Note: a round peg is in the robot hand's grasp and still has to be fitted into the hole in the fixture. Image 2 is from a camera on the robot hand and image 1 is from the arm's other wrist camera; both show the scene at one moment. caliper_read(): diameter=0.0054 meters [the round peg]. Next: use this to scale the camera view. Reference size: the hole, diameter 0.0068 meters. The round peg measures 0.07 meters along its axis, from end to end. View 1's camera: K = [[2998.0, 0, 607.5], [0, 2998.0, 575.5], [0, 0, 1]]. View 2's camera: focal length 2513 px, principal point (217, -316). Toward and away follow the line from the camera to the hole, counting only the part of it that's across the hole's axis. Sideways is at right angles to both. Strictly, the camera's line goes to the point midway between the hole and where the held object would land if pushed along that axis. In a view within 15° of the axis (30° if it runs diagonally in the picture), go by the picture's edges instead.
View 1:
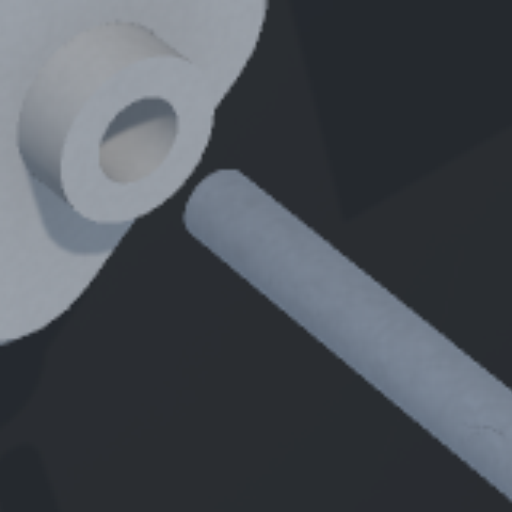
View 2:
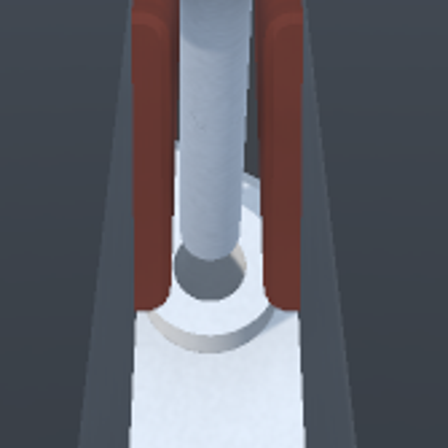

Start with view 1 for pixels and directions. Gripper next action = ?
It's lined up and straight, so guide it straight in.
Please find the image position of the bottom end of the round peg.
(216, 203)
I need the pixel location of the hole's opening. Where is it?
(138, 140)
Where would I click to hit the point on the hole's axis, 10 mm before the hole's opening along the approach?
(226, 211)
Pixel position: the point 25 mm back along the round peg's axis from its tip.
(453, 398)
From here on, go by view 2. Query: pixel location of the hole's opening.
(209, 265)
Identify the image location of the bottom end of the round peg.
(210, 231)
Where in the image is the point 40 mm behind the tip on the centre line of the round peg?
(214, 40)
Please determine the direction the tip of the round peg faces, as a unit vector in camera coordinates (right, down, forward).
[-0.01, 0.54, 0.84]
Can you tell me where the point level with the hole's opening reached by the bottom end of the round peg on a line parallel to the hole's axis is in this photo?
(210, 265)
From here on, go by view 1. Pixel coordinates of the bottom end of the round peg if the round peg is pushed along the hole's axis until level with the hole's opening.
(138, 141)
